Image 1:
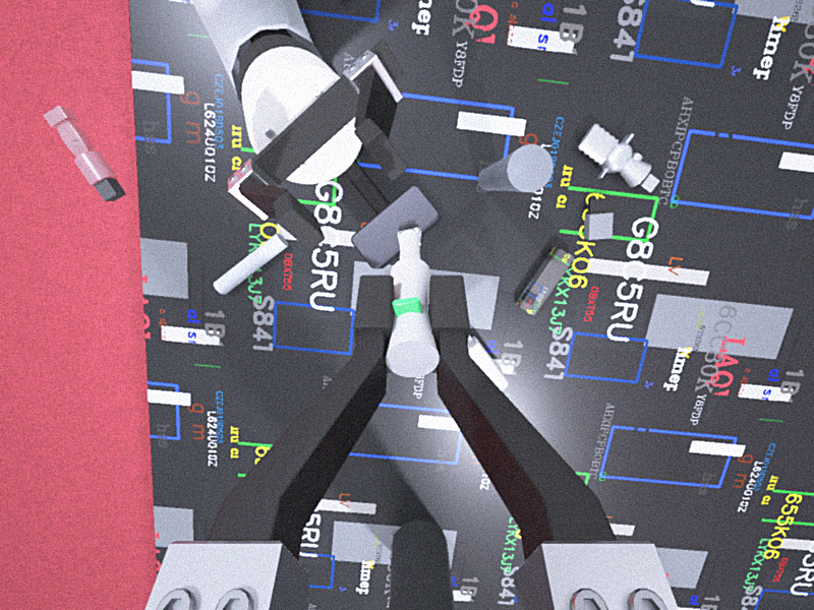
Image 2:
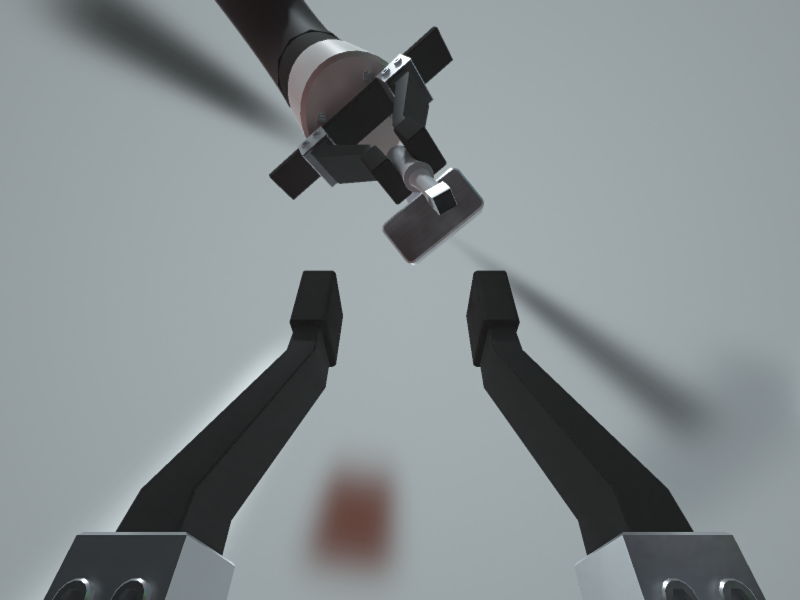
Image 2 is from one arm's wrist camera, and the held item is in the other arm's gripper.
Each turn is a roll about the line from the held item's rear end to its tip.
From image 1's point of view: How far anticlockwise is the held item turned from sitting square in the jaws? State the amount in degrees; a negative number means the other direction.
11.0

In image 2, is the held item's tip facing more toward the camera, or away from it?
Toward

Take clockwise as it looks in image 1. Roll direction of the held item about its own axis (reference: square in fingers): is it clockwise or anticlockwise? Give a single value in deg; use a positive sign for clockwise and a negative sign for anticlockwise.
-11.0
